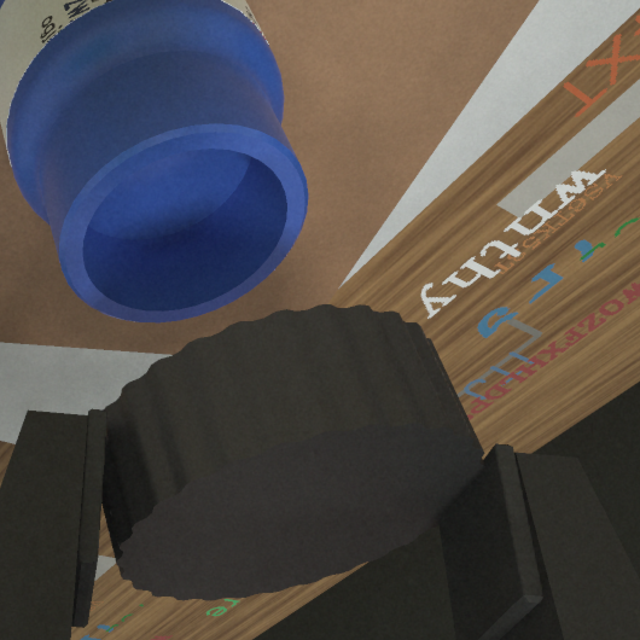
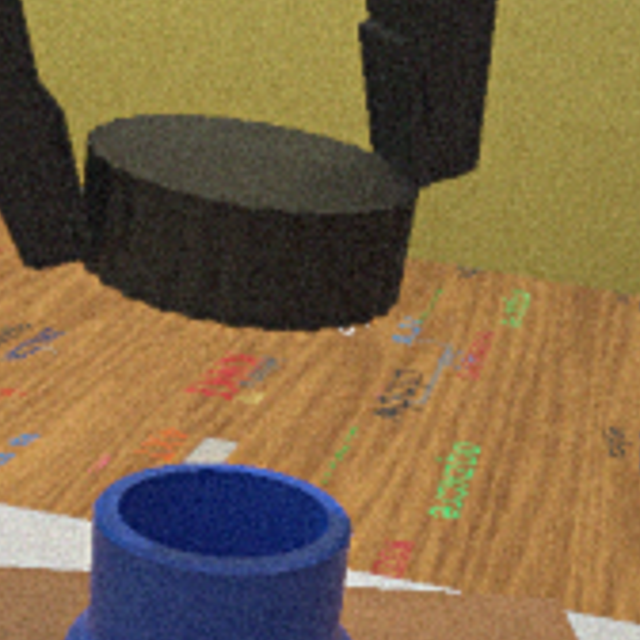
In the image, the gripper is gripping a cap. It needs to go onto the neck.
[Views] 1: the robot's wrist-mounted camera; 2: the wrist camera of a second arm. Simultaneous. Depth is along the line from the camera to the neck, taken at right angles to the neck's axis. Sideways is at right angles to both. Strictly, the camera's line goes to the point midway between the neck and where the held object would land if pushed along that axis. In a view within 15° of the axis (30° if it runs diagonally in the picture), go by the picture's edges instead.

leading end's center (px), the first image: (260, 417)
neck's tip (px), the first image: (185, 236)
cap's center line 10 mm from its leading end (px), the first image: (285, 490)
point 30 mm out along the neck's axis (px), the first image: (247, 403)
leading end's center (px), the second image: (242, 269)
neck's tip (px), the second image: (224, 510)
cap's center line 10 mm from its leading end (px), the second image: (252, 194)
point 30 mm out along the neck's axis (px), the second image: (242, 299)
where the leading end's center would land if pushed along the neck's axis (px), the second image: (222, 505)
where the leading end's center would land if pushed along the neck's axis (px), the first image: (188, 227)
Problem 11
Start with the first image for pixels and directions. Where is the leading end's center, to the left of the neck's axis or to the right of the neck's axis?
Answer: right
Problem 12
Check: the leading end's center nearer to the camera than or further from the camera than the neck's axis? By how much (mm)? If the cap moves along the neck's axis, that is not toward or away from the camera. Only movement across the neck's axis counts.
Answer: 1 mm nearer
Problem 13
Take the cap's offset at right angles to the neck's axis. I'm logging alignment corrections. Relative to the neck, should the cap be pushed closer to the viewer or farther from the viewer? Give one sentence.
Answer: It should be pushed farther from the viewer.
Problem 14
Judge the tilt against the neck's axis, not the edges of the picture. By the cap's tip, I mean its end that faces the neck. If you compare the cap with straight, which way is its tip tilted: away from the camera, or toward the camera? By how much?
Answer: Toward the camera, 5.3 degrees
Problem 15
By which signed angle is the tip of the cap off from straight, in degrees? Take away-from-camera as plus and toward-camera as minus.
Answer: -5.3°
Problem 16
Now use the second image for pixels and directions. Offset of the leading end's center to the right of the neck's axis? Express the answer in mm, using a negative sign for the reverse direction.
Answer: 0
